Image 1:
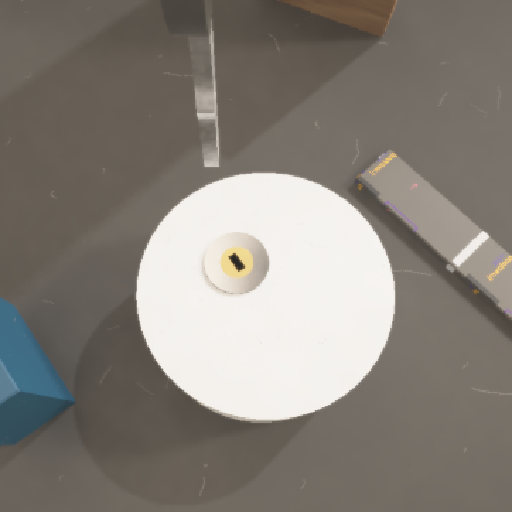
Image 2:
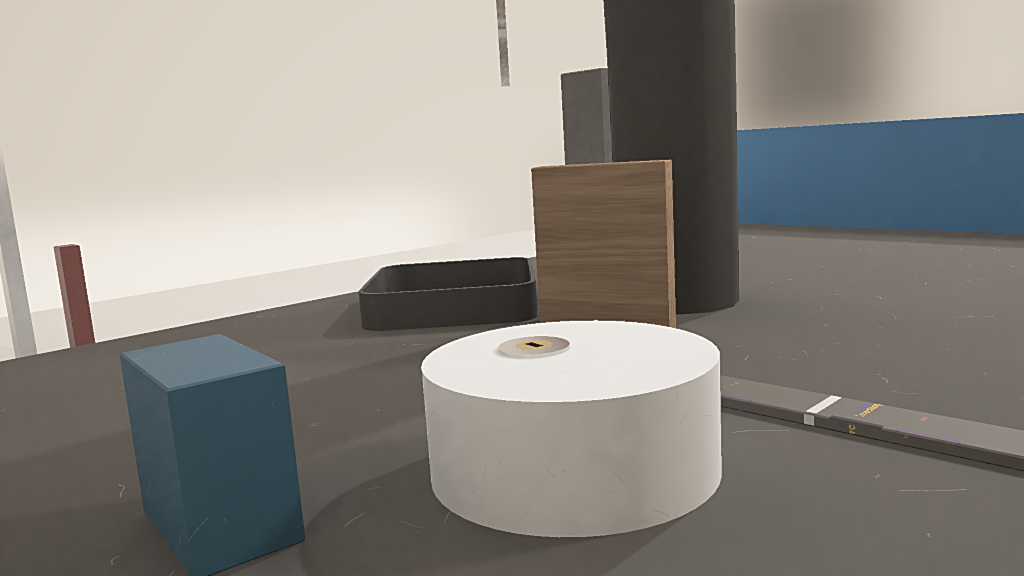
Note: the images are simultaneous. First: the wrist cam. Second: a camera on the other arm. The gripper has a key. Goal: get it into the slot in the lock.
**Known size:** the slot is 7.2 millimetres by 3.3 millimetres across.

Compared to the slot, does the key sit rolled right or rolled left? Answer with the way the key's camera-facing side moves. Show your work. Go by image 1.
Across its bottom, its midline runs from (204, 162) to (219, 162)
Matched to the slot, that would run from (205, 165) to (217, 158)
So it's rolled about 34° left
Answer: left
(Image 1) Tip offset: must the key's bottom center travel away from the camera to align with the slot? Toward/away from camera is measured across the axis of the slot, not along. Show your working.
Image 1: bottom at (211, 162), slot at (236, 262)
Image 2: bottom at (505, 86), slot at (533, 344)
Let g be the gap along the axis, d the offset away from image 1's camera, and s the offset to the right in image 1
s ≈ -5.1 mm
In image 1 it looks 17.6 mm out along the axis: 0.37 g + 0.93 d + 0.04 s = 17.6
In image 2 it looks 77.3 mm out along the axis: 0.97 g + 0.25 d + 0.02 s = 77.3
Solving: g = 83.4 mm, d = -14.0 mm
Answer: yes
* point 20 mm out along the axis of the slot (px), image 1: (236, 238)
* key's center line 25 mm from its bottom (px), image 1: (201, 39)
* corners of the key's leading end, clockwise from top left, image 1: (204, 157), (219, 157), (219, 166), (204, 166)
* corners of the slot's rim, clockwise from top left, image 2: (523, 344), (531, 342), (544, 345), (536, 347)
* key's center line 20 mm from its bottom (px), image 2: (501, 16)
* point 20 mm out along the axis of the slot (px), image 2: (530, 286)
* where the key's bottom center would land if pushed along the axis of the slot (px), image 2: (522, 357)
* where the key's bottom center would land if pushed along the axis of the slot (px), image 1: (224, 300)
